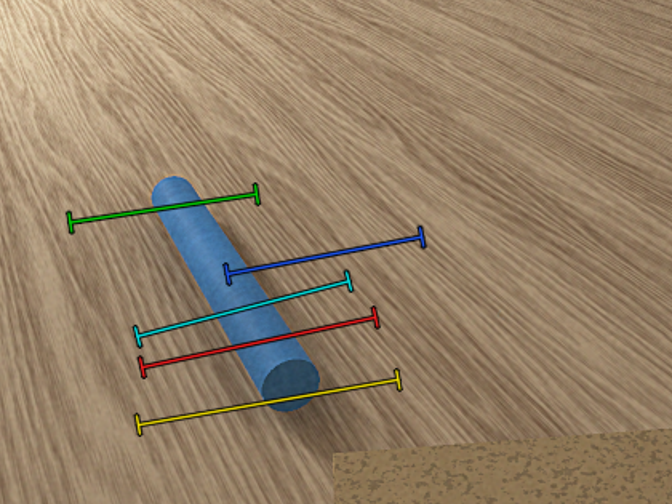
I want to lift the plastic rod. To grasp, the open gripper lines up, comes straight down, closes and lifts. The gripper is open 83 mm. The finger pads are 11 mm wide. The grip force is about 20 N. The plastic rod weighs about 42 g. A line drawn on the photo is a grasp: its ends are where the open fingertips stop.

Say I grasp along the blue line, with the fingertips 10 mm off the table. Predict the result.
A finger hits the plastic rod on the way in.
